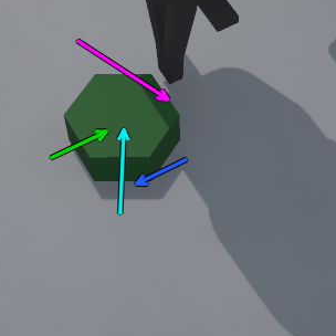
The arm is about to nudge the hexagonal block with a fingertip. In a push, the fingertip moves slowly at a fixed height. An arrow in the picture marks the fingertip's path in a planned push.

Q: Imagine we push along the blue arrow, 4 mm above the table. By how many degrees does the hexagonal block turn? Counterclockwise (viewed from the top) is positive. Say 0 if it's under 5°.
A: -22
